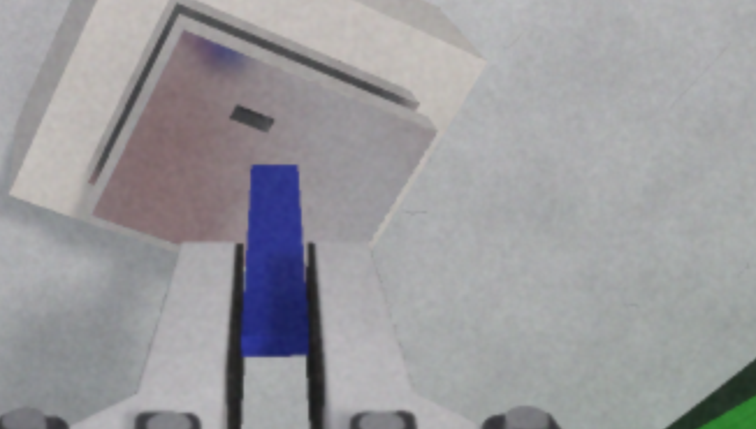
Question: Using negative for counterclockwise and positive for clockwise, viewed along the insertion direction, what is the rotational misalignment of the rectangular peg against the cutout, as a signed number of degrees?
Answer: -27°

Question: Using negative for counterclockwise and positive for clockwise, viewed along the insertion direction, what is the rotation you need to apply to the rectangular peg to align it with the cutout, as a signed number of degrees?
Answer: +27°

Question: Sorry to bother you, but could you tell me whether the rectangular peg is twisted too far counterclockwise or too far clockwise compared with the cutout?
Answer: Counterclockwise

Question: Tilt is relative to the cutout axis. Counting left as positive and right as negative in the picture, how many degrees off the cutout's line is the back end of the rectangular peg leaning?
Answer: 7°

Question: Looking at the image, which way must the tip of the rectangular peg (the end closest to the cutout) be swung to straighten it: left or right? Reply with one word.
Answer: left

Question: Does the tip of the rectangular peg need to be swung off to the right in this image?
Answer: No.

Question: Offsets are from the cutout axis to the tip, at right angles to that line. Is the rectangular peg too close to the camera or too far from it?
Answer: Too close

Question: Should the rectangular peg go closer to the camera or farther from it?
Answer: Farther

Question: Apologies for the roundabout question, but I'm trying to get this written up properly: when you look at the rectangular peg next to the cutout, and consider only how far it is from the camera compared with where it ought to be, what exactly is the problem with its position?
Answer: It's too close to the camera

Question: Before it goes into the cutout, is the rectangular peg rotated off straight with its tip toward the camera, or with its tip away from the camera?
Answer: It's rotated with its tip away from the camera.

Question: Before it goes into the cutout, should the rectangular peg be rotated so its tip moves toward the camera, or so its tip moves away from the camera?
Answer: It should be rotated so its tip moves toward the camera.
